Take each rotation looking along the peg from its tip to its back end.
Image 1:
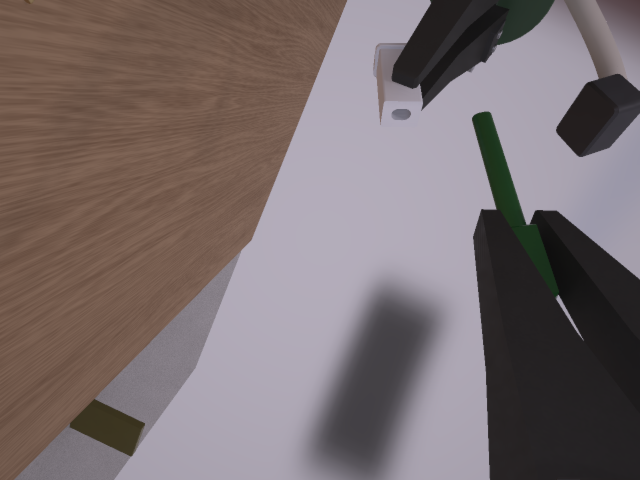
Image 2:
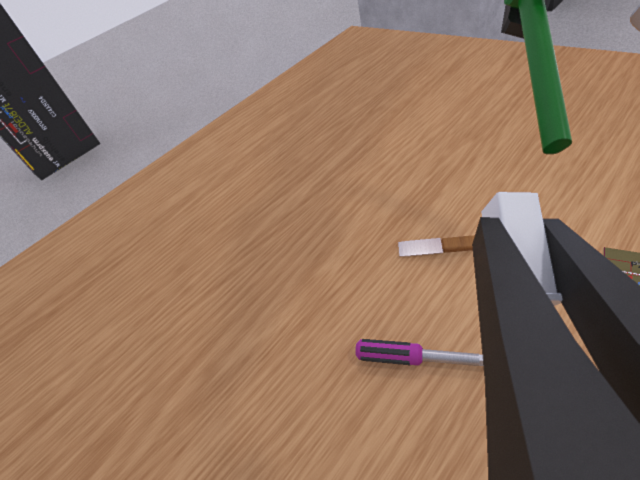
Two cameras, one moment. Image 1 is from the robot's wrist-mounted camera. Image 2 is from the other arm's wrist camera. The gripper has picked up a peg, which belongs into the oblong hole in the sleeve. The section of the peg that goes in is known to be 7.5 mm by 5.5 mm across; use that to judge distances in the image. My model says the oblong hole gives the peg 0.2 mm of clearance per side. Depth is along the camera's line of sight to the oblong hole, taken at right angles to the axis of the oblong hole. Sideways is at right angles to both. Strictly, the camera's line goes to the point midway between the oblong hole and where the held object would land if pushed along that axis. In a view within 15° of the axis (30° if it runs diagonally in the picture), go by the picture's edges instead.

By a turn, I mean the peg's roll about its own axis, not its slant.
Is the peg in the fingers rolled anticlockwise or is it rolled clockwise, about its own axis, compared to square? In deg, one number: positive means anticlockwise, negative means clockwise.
-17
